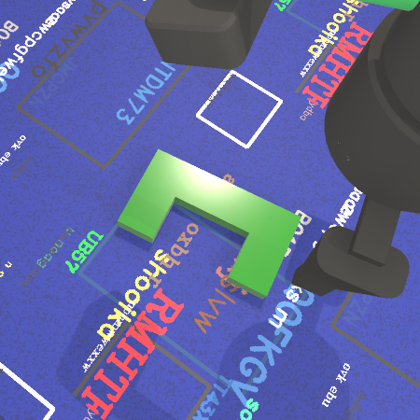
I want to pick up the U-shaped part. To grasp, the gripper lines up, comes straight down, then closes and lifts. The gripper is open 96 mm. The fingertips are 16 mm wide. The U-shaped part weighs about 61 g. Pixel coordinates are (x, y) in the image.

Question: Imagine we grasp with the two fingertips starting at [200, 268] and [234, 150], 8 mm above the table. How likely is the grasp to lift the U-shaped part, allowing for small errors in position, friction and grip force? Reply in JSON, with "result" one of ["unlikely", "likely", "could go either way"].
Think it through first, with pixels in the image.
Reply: Way in: clear.
The fingers overlap it by 5 mm from their tips.
Width at the pads: 30 mm
Once gripped, the pads press on it about 5° from head-on.
Weight: about 61 g
Center of mass: [211, 215], 13 mm horizontally from the middle of where it's gripped
The pads can hold that.
Answer: {"result": "likely"}
